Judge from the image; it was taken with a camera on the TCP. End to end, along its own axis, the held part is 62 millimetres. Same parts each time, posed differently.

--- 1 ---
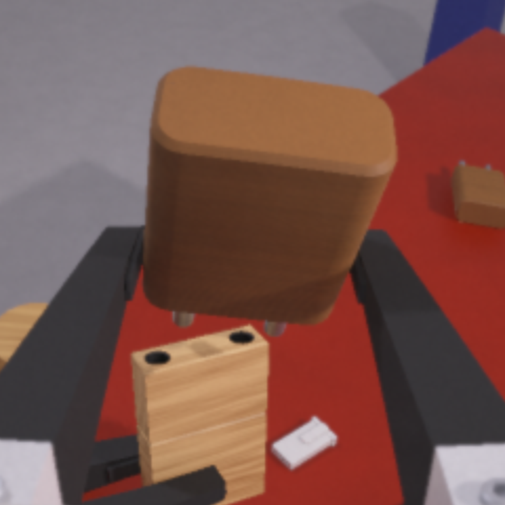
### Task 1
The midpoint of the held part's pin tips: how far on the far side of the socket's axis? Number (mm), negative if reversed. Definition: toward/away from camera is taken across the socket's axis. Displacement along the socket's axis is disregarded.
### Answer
2.5
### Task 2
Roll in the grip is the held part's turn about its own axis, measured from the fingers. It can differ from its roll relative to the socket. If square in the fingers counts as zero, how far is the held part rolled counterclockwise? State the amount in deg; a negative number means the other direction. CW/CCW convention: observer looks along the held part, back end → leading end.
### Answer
-2
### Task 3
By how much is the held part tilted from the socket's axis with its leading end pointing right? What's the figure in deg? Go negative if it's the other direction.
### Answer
-6
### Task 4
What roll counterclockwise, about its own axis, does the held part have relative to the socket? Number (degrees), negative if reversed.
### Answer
-27
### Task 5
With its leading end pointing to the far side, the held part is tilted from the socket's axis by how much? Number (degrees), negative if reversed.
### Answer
30
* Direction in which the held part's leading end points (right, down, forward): [-0.14, 0.57, 0.81]

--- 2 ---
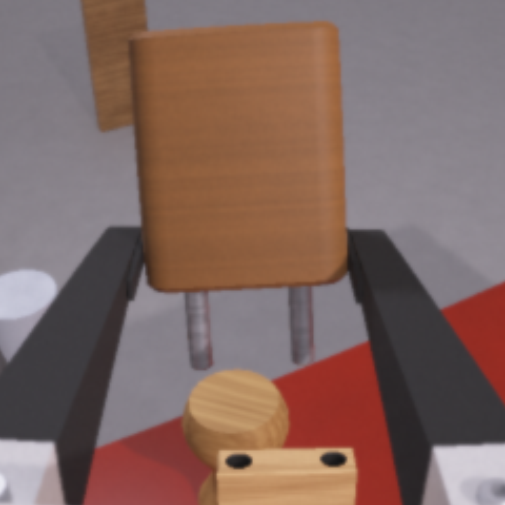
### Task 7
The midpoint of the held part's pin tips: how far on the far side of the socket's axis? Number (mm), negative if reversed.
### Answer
0.5
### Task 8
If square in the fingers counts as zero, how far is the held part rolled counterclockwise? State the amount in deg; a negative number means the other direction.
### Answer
0
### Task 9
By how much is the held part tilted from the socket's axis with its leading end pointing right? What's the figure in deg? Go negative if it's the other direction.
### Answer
3
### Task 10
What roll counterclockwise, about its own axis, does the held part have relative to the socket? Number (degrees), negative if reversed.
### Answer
0
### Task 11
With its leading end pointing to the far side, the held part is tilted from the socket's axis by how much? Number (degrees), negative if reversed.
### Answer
-7
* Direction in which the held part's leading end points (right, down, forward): [0.05, 0.97, 0.23]

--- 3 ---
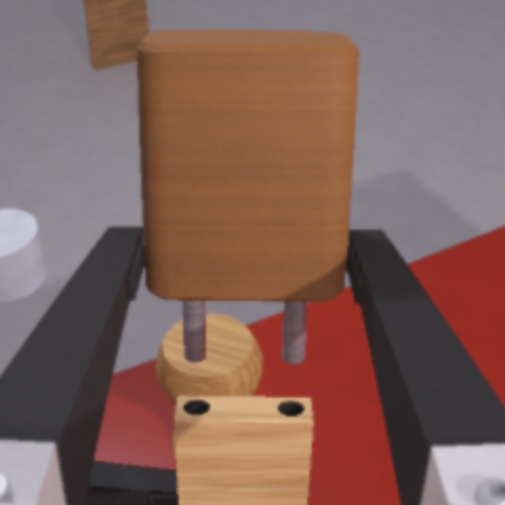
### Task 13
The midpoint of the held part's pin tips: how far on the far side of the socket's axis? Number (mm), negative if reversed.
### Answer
0.0
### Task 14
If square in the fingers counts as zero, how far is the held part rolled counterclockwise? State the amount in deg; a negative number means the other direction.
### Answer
0
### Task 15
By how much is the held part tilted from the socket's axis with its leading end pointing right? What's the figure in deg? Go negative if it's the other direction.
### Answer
0
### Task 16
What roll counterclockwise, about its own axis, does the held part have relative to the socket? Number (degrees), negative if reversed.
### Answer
0
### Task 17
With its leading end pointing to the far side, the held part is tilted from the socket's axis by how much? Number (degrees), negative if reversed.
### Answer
0
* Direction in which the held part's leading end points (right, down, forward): [-0.02, 0.91, 0.41]

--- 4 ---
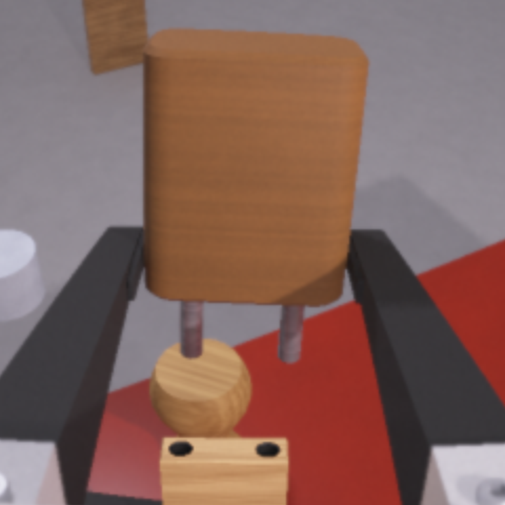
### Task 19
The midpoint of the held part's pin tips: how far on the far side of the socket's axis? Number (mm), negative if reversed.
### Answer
-3.7
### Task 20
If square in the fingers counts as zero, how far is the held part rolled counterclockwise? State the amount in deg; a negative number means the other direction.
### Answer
0
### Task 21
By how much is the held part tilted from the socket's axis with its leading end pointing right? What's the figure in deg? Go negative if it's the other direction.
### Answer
-2
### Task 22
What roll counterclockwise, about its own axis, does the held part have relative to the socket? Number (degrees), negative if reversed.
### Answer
0
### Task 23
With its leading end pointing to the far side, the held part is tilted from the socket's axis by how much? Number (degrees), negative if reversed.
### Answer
3
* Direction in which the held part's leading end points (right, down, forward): [-0.05, 0.88, 0.47]

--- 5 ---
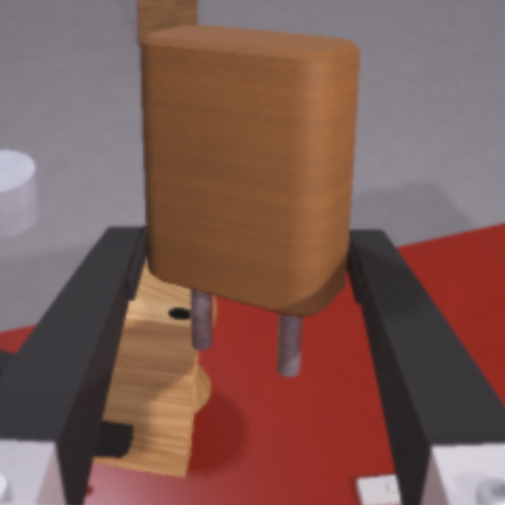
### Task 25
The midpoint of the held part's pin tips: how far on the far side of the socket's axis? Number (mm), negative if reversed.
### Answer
-19.5
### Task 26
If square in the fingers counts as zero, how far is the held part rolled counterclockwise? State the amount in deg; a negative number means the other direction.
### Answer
-28
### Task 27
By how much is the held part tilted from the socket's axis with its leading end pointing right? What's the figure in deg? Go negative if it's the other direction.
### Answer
5
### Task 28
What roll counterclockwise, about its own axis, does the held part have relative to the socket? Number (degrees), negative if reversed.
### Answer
-23
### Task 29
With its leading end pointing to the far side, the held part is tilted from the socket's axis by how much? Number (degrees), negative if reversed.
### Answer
-1
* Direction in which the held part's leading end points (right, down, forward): [-0.02, 0.91, 0.41]

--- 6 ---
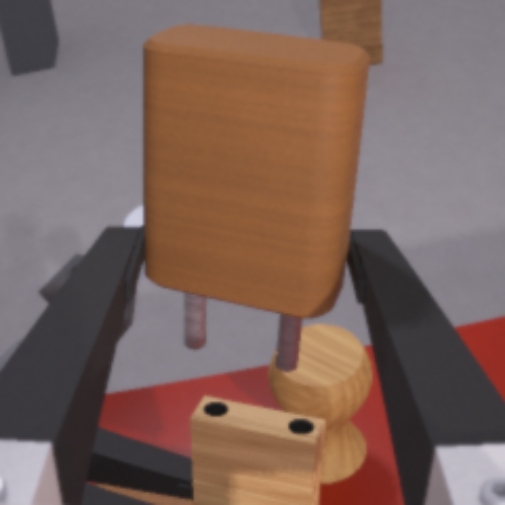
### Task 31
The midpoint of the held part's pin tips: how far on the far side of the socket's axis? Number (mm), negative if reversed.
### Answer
-3.8
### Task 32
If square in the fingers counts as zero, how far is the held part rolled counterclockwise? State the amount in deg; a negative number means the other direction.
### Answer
-18
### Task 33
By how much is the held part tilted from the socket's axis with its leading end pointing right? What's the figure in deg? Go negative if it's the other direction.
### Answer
-2
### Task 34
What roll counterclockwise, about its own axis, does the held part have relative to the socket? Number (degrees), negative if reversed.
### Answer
0
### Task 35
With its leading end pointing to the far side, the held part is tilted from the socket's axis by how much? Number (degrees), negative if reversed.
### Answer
4
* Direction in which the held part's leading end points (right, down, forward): [-0.05, 0.88, 0.47]
